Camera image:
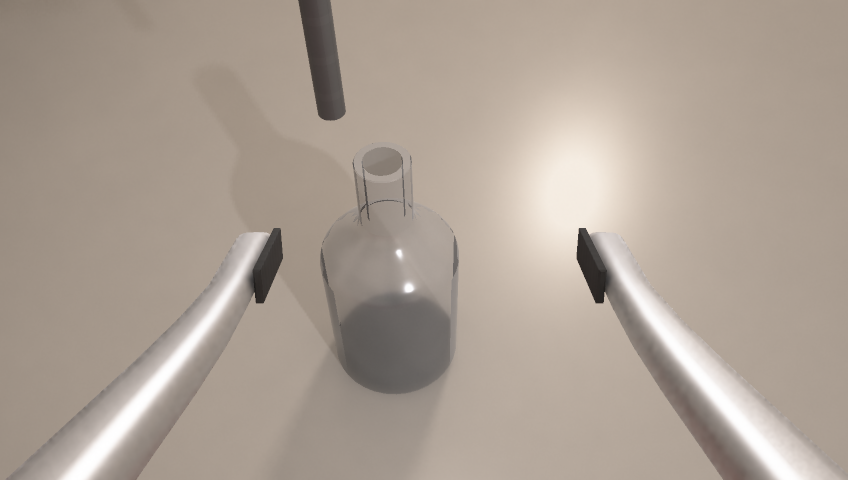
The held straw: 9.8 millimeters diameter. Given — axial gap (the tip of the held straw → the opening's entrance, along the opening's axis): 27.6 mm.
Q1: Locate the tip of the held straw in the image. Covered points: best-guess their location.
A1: (331, 111)

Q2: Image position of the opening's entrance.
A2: (382, 161)

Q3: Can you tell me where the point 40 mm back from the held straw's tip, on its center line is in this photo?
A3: (315, 10)

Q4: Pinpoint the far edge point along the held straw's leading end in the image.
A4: (331, 103)

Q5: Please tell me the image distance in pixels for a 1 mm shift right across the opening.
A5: 2.6

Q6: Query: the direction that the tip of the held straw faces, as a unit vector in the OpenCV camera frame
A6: [0.03, 0.67, 0.74]

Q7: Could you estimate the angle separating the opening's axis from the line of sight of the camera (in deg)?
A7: 46°

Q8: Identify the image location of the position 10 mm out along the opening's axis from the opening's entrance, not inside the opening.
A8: (380, 141)

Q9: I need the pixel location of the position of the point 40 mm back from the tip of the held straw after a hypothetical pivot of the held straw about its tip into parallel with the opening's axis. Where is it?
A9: (317, 12)

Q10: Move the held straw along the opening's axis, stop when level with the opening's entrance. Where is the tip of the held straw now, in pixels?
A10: (339, 167)

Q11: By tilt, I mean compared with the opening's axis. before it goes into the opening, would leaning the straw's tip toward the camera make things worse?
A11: yes

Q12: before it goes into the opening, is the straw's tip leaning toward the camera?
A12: yes

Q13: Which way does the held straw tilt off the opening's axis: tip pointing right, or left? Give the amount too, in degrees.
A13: Right, 1°
